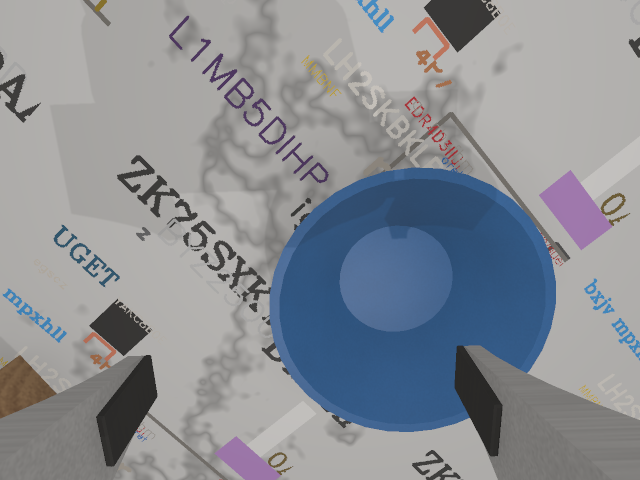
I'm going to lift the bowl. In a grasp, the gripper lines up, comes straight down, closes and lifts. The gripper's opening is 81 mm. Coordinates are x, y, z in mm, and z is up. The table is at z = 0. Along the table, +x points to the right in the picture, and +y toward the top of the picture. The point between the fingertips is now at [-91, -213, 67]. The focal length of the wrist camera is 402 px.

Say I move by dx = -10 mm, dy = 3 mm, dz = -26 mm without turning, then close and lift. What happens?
The fingers miss it, and close on air.

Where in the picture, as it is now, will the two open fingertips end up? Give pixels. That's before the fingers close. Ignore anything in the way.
[154, 323] and [399, 315]

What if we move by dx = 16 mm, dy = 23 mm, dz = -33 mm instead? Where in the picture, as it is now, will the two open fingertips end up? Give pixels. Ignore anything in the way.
[235, 258] and [478, 250]

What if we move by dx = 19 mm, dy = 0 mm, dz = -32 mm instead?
[245, 321] and [478, 314]

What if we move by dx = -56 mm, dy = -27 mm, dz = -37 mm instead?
[53, 381] and [267, 374]

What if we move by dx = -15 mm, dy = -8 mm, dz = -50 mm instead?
[169, 318] and [373, 312]
